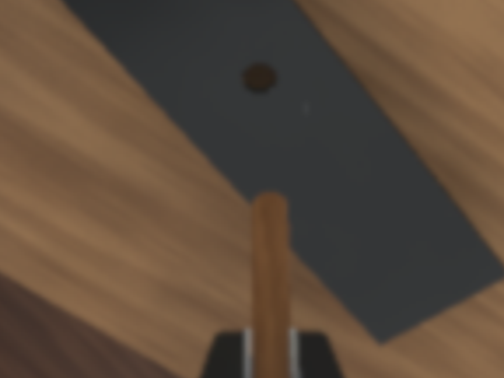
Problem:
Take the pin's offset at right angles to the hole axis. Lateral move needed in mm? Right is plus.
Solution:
-1.0 mm
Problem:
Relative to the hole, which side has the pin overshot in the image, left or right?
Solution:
Right
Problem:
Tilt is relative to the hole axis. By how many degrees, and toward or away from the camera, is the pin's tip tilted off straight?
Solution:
2 degrees, toward the camera.
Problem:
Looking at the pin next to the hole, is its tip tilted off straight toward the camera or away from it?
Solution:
Its tip is tilted off toward the camera.
